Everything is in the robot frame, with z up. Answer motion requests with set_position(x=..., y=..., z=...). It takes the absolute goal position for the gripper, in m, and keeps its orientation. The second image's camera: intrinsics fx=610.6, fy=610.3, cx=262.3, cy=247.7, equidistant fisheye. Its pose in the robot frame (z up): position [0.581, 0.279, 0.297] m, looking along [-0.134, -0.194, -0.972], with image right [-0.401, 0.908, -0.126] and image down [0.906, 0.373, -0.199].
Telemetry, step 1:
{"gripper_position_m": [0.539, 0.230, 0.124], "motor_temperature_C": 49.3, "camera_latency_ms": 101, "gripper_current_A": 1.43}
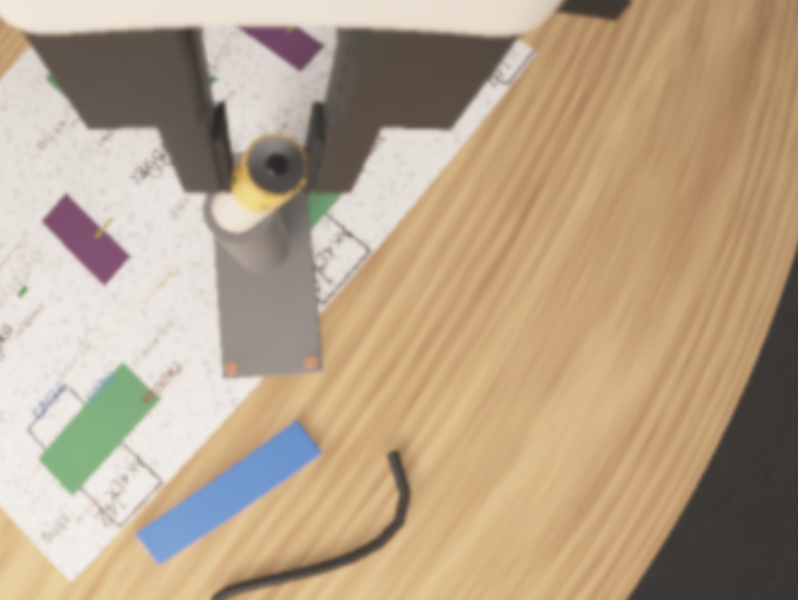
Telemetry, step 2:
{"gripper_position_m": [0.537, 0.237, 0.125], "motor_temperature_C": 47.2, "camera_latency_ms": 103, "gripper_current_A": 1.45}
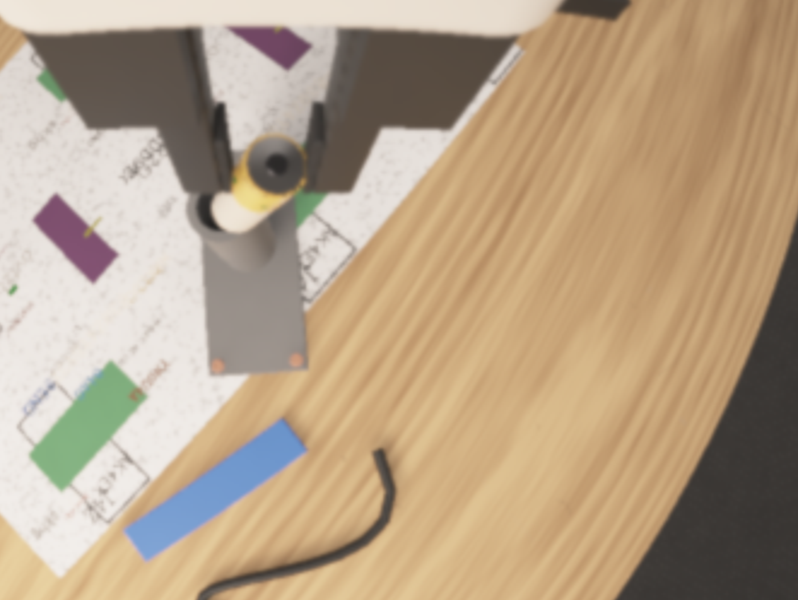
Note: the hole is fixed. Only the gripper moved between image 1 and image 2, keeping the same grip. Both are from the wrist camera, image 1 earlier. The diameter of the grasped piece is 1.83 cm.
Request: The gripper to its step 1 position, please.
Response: set_position(x=0.539, y=0.230, z=0.124)
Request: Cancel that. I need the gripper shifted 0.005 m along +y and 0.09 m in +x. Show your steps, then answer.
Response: Now at [0.537, 0.237, 0.125]
Move by [0.090, 0.005, 0.000]
x: 0.537 + 0.090 = 0.627
y: 0.237 + 0.005 = 0.242
z: 0.125 + 0.000 = 0.125
Final answer: set_position(x=0.627, y=0.242, z=0.125)
